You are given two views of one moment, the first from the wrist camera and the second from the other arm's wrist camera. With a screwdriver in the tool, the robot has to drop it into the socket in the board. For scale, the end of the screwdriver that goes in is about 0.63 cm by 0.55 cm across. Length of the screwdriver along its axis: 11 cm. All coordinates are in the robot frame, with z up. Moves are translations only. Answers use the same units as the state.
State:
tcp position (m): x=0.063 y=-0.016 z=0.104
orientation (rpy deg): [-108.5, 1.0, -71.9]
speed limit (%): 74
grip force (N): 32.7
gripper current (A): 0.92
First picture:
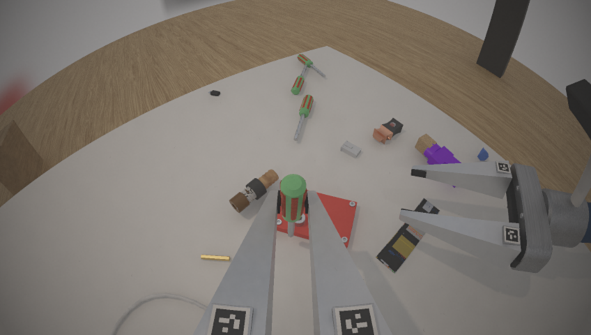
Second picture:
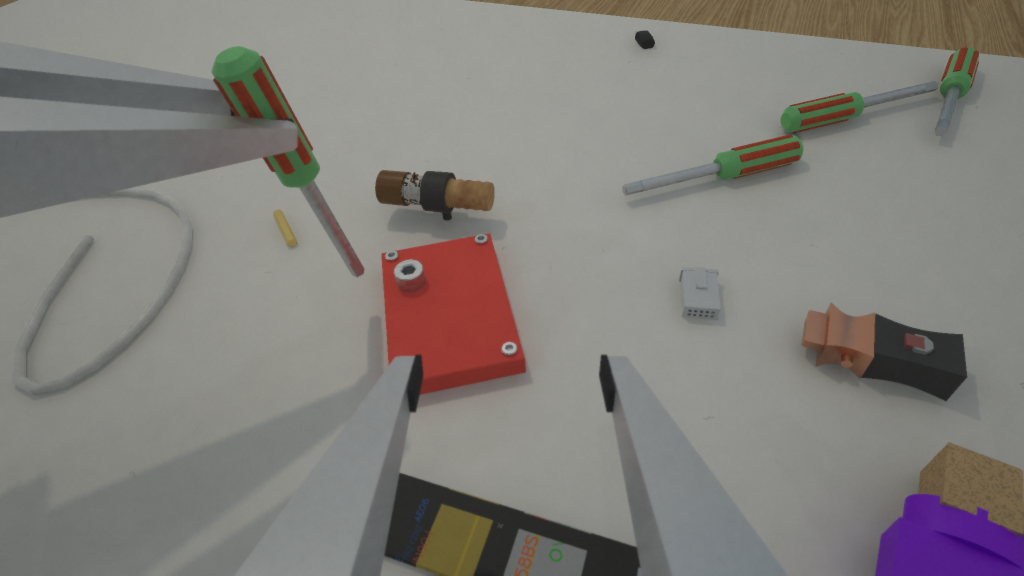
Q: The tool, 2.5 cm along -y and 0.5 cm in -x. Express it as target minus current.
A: x=-0.005 y=-0.025 z=0.000
